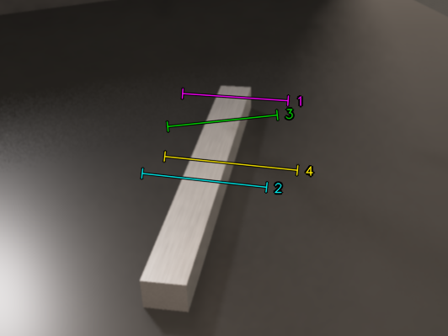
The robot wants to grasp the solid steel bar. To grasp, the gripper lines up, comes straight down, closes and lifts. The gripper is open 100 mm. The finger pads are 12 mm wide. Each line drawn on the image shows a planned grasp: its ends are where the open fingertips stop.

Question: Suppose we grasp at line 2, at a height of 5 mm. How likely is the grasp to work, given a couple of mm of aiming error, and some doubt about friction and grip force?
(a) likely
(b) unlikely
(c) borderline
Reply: a
